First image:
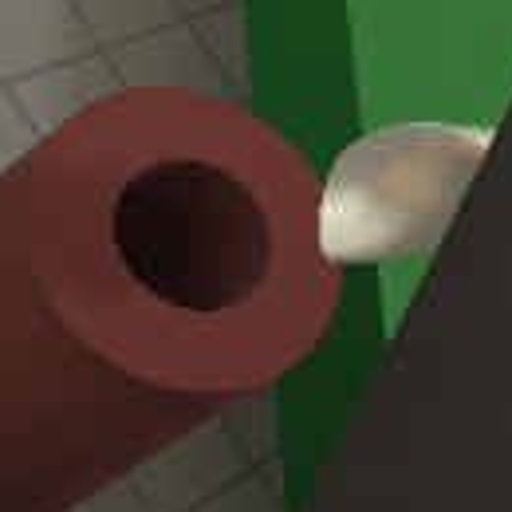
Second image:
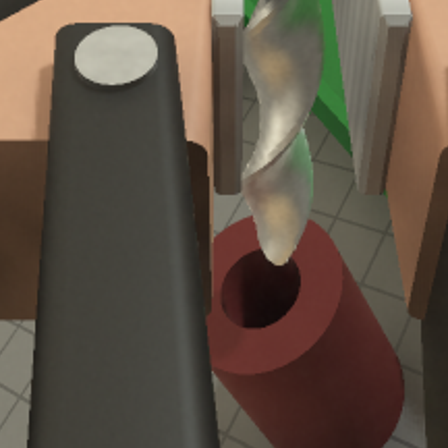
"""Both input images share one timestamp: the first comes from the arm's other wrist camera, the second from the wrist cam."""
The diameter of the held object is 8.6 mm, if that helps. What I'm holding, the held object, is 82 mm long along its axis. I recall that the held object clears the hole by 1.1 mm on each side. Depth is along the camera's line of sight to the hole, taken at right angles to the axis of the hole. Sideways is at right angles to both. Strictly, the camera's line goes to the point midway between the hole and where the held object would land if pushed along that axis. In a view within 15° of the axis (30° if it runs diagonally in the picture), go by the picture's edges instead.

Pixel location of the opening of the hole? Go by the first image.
(195, 233)
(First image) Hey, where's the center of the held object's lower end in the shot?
(342, 204)
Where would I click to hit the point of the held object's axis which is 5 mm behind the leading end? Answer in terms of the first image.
(410, 187)
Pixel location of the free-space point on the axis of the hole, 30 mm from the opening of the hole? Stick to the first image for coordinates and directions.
(490, 18)
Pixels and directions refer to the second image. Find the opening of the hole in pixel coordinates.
(260, 287)
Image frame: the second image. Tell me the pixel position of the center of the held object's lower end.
(273, 234)
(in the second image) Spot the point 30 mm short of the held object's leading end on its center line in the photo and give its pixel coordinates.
(281, 54)
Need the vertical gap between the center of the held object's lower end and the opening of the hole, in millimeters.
8.5 mm
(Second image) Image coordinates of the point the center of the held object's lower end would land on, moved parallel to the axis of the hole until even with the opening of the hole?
(296, 271)
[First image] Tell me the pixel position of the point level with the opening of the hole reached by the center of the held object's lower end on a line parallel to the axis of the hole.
(265, 258)
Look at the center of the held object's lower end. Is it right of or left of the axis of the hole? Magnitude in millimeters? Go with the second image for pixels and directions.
right, 4.8 mm
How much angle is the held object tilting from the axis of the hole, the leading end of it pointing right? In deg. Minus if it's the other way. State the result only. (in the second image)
-19
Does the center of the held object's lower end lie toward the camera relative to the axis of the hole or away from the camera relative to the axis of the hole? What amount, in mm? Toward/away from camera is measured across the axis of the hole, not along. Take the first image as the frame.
away, 3.0 mm
